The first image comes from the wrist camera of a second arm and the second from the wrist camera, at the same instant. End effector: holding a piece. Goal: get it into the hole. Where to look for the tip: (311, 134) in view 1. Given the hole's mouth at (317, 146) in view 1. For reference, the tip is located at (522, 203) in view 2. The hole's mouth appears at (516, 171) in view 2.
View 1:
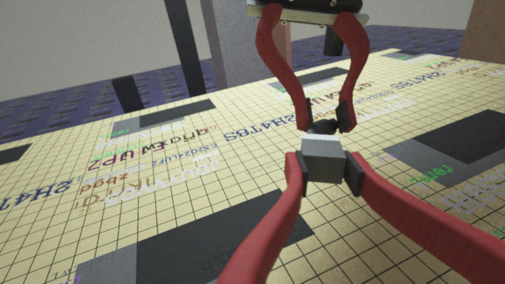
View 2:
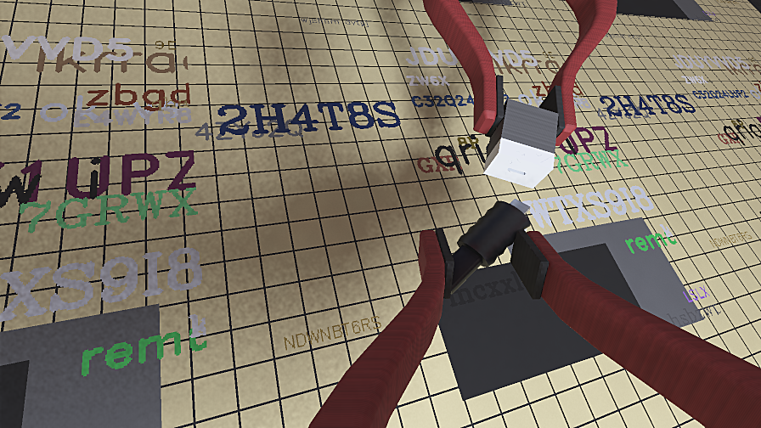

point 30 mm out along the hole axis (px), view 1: (314, 125)
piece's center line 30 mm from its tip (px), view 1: (331, 125)
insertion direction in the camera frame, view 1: [-0.15, 0.43, -0.89]
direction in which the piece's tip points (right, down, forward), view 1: [-0.63, 0.22, -0.74]
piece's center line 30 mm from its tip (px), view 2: (460, 265)
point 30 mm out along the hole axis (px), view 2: (505, 250)
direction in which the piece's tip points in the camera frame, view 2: [0.73, -0.64, 0.24]
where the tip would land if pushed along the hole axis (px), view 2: (526, 171)
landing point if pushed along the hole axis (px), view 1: (312, 143)
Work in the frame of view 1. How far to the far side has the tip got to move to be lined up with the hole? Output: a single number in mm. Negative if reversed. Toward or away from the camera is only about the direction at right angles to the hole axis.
2.1
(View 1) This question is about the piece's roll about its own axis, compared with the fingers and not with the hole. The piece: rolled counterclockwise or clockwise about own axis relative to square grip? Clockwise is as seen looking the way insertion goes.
counterclockwise
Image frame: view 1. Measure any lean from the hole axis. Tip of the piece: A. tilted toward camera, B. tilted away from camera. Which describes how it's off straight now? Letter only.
A
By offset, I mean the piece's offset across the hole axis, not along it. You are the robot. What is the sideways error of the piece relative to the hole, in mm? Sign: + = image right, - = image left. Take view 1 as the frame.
-2.5 mm
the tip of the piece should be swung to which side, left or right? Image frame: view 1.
right
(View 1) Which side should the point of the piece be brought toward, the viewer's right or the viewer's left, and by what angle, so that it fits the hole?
The viewer's right, 27°
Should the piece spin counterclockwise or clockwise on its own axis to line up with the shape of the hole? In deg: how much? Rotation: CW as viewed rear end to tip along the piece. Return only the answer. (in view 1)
clockwise, 28°
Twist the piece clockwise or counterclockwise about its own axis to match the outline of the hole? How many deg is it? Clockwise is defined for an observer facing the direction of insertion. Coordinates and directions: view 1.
clockwise, 28°
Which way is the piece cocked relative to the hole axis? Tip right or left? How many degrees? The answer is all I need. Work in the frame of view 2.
right, 31°
